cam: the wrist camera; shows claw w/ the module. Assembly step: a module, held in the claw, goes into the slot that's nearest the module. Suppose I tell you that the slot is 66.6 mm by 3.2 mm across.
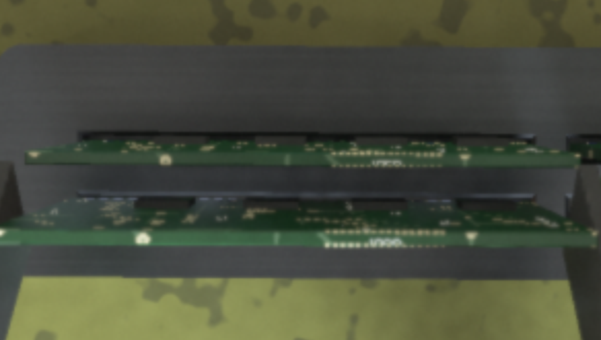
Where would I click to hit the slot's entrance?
(306, 207)
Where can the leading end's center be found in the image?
(300, 204)
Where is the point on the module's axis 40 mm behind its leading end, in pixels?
(293, 234)
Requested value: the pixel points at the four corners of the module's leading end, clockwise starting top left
(81, 197), (520, 200), (520, 211), (80, 208)
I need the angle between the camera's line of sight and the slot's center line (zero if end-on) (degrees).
5 deg
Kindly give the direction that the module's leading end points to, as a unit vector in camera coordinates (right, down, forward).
[0.00, -0.01, 1.00]
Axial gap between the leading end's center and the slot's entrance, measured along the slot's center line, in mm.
Unclear when looking along the axis: roughly 0 to 14 mm. A look from the side would help.
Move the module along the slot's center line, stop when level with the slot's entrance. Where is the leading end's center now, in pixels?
(301, 200)
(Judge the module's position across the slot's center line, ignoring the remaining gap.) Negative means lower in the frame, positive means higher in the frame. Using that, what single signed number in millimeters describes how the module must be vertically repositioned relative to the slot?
-1.1 mm
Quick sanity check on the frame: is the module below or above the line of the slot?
Above
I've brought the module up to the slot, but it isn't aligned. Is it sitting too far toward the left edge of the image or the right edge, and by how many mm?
The left edge, 0.7 mm
